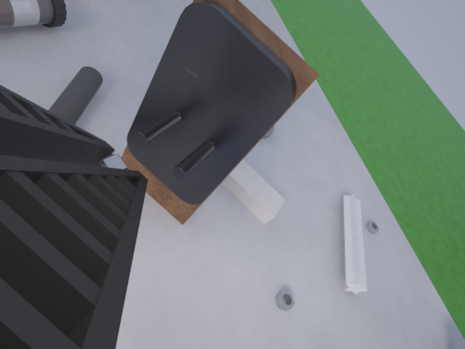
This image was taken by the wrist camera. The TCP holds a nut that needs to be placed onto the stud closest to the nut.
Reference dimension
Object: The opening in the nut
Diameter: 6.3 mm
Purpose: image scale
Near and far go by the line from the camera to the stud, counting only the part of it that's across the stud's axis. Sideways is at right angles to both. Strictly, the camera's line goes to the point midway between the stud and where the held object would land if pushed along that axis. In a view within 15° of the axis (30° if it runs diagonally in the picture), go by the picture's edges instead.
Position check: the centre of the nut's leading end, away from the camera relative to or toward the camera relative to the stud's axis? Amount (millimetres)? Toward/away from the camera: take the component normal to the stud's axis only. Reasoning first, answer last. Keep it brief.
Leading end at (121, 166), stud at (140, 139)
Gap along the axis ≈ 15.8 mm
Pushed straight on, it lands at (152, 145)
Its miss has a component of 6.1 px toward the camera
Scale that way ≈ 1.79 px/mm
Offset = 6.1 / 1.79 = 3.4 mm
Final answer: Toward, 3.4 mm
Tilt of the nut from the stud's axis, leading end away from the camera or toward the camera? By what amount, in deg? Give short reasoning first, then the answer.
If it were straight, the nut would be seen about 56° from end-on
It's seen about 72° from end-on
Its back end leans 72 - 56 = 16° away from the camera, so its leading end points toward the camera
Final answer: Toward, 16 degrees
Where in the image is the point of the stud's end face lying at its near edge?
(144, 136)
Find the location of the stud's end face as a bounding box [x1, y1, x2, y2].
[134, 132, 146, 146]
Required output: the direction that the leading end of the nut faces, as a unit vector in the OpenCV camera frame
[0.70, -0.44, 0.56]
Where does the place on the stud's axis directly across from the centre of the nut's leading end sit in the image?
(108, 159)
